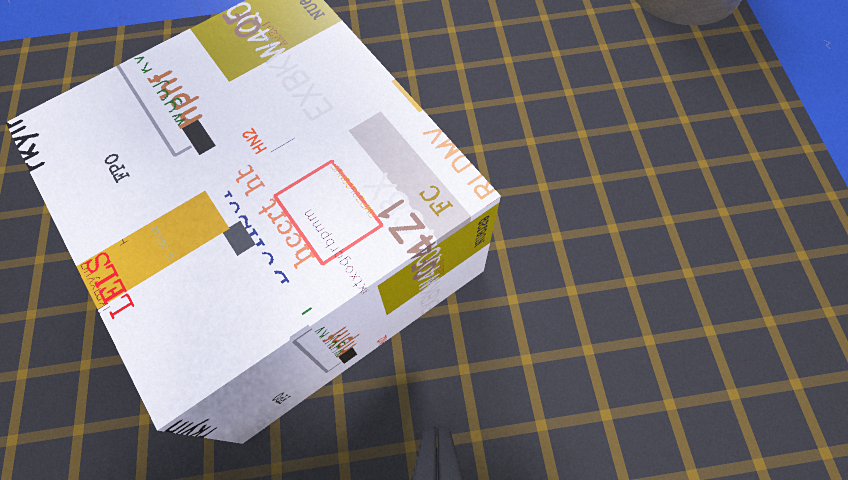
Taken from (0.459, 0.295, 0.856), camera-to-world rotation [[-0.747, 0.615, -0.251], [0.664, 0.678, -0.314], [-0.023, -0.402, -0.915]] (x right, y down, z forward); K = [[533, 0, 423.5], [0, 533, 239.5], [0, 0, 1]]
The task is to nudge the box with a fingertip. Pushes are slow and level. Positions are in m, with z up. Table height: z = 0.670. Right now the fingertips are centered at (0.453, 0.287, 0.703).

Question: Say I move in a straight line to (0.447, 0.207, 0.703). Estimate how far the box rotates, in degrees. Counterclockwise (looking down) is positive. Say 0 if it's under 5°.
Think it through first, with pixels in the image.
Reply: The push goes from (436, 432) to (282, 220).
In the image, it goes mostly up.
The center of mass is at (271, 205). Projected to the push's height, it's at (267, 199).
The push's line passes through the center of mass.
Pushing up, through the center of mass, slides it with almost no turn.
Answer: 0
